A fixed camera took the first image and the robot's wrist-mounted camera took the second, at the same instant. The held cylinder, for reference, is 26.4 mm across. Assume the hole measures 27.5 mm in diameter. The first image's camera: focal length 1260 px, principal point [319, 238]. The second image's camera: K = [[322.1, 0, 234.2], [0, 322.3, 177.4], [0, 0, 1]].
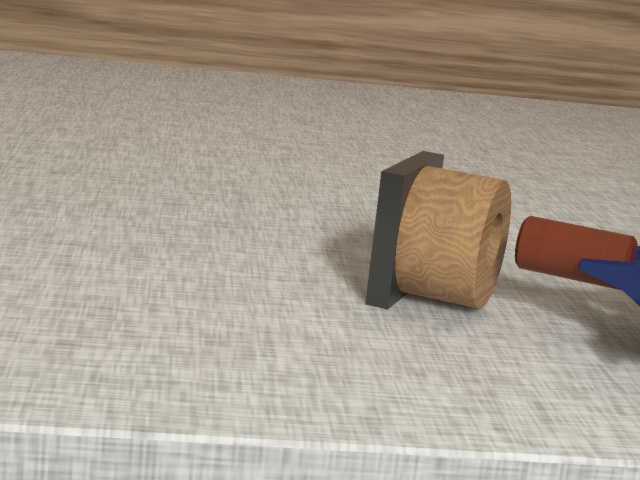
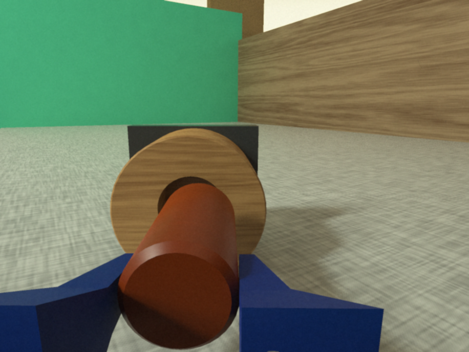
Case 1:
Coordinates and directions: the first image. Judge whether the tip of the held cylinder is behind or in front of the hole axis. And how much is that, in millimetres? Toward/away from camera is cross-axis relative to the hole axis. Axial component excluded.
Behind, 3.5 mm
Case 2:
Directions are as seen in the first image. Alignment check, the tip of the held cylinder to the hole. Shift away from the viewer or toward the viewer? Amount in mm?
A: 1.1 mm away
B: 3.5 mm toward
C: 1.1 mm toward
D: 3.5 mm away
B
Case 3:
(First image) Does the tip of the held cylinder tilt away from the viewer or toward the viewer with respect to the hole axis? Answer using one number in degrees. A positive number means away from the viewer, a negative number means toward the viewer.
+2
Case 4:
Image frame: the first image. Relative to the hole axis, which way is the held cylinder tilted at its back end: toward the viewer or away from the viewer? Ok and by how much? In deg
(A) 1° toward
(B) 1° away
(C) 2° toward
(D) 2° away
C
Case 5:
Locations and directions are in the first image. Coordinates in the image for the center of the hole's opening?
[494, 240]
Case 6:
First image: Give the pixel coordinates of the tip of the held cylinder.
[521, 241]
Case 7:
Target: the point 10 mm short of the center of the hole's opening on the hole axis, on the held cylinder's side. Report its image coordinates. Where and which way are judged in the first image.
[514, 244]
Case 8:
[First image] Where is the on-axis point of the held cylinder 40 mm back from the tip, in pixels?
[602, 258]
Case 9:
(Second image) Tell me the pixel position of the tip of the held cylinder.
[199, 216]
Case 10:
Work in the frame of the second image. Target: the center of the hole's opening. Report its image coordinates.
[191, 208]
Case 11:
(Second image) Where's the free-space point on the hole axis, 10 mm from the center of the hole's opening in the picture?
[189, 217]
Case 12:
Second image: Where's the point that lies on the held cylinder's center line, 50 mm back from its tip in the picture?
[180, 292]
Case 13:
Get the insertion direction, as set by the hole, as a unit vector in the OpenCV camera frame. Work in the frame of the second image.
[-0.06, -0.22, 0.97]
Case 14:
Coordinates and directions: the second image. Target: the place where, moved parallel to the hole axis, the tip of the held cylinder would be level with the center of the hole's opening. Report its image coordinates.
[200, 206]
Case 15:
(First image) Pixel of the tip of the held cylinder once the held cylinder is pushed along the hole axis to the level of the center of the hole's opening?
[497, 236]
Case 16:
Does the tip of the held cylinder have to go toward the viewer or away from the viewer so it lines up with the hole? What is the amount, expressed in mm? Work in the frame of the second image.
Away, 1.9 mm
